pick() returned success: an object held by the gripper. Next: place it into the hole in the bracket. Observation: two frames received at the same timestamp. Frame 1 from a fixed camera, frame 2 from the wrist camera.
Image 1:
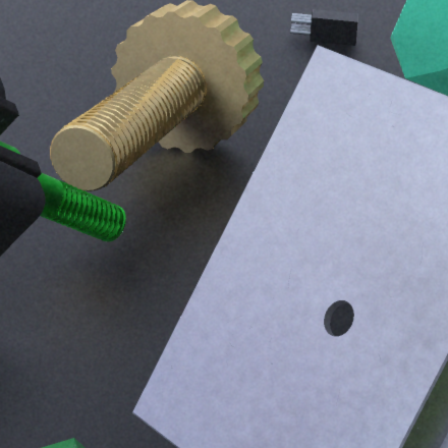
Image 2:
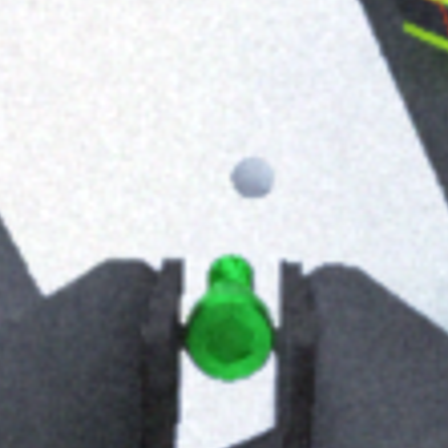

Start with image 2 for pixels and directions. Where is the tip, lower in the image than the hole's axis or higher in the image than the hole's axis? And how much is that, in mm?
1.6 mm lower

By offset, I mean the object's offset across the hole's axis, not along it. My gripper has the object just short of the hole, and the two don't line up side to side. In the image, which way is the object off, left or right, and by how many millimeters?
Left, 2.9 mm

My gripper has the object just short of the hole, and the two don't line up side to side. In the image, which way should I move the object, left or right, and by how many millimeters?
Right, 2.9 mm
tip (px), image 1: (113, 224)
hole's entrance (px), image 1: (338, 318)
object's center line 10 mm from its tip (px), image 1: (62, 203)
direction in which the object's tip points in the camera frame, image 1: [0.54, 0.22, 0.81]
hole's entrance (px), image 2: (252, 178)
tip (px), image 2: (231, 276)
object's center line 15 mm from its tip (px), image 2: (230, 312)
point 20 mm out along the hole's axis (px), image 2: (254, 204)
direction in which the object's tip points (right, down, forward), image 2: [-0.01, -0.27, 0.96]
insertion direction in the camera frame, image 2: [-0.01, -0.27, 0.96]
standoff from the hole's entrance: 54.3 mm
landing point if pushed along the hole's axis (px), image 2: (234, 188)
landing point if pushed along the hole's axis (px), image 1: (326, 312)
